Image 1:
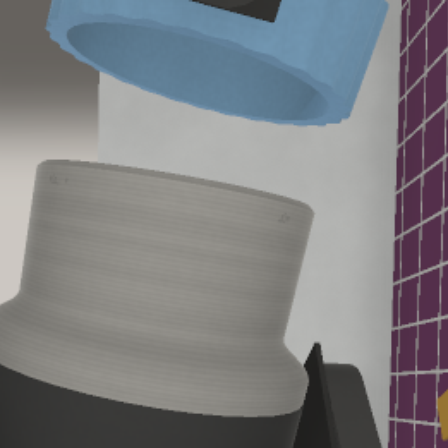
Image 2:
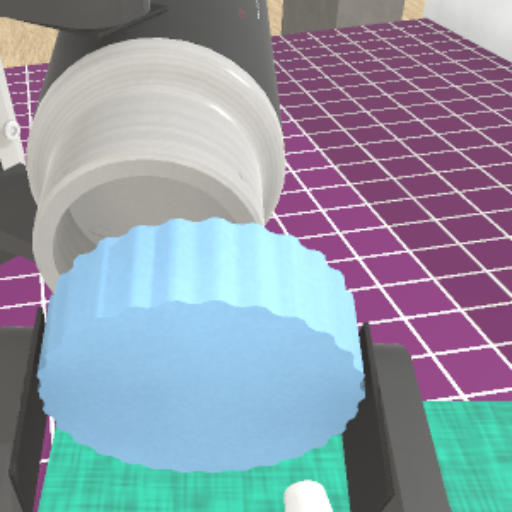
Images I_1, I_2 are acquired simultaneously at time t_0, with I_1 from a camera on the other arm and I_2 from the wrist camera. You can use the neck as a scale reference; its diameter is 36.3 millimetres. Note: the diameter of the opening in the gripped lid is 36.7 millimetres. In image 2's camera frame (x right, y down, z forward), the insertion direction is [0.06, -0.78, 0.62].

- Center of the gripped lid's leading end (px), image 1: [195, 77]
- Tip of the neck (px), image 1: [174, 185]
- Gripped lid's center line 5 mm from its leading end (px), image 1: [207, 37]
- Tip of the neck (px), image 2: [147, 258]
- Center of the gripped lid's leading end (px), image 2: [198, 329]
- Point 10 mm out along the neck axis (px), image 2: [144, 304]
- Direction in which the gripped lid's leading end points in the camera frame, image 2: [0.06, -0.85, 0.53]
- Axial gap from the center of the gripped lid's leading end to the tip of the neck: 14.9 mm
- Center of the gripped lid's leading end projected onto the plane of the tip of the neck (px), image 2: [199, 259]
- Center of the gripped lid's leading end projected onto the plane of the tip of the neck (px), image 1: [174, 190]
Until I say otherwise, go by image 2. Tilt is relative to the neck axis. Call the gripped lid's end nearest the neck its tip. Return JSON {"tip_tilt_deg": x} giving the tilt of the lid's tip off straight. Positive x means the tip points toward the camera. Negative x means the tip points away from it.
{"tip_tilt_deg": 6}
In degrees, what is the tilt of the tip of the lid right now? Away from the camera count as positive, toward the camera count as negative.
-6°
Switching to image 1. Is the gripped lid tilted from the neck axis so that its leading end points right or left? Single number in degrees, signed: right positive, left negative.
-6
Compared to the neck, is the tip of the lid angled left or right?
Left.
